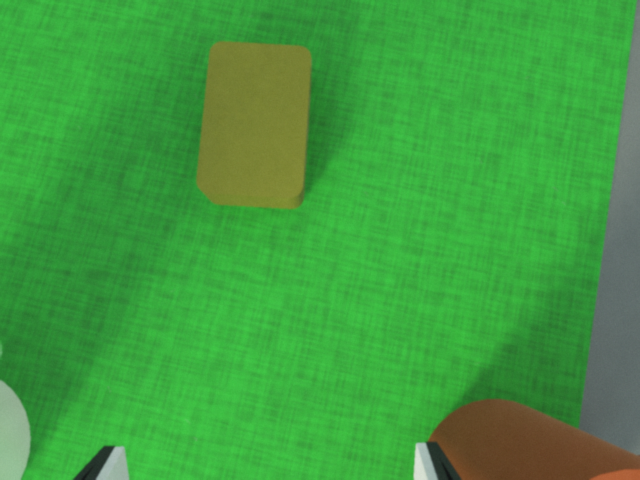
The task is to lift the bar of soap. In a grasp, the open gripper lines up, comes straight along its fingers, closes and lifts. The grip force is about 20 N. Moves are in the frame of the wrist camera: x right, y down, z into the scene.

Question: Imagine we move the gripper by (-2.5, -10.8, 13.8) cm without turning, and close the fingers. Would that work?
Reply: Yes
